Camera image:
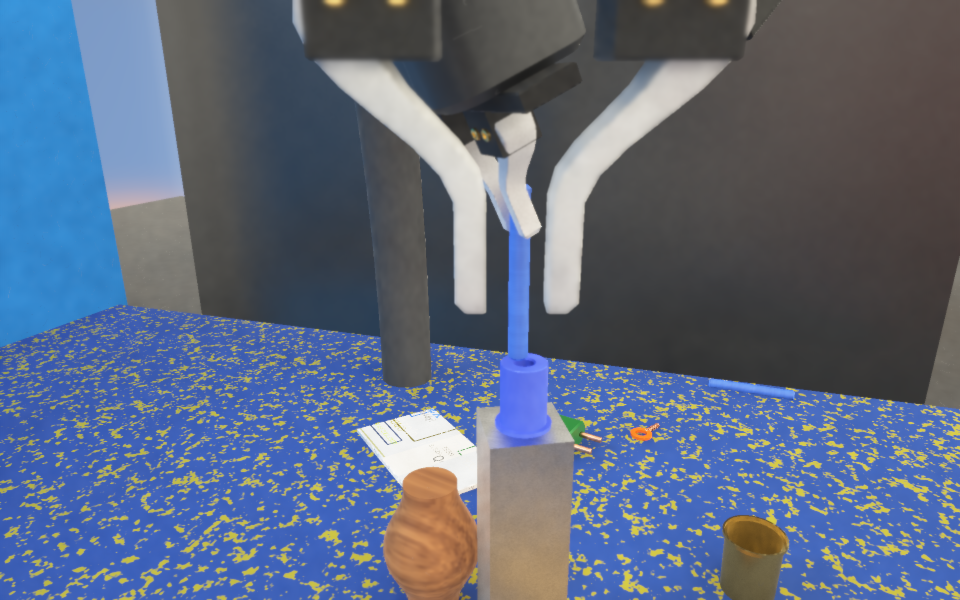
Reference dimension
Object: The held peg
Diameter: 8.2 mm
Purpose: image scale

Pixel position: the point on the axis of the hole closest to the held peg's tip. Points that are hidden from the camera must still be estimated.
(524, 356)
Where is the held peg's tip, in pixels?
(517, 358)
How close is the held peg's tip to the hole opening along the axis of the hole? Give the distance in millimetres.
2.4 mm
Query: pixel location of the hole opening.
(524, 361)
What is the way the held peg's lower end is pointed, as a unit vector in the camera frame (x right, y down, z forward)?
[0.00, 0.95, 0.31]
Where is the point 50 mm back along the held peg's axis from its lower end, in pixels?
(519, 239)
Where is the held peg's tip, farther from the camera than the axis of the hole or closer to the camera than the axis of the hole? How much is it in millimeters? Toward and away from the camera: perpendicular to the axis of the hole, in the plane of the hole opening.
closer, 1.6 mm
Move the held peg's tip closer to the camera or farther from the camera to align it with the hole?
farther
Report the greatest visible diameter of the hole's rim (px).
20 px
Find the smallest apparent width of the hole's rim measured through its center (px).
8 px
